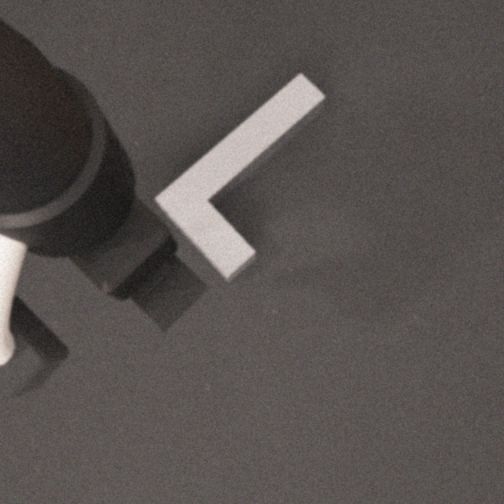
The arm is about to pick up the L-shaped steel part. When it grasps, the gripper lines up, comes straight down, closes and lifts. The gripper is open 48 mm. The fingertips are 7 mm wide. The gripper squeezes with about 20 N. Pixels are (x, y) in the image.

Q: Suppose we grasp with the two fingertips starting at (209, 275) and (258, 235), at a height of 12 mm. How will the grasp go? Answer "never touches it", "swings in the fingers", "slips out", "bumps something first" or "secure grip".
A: swings in the fingers
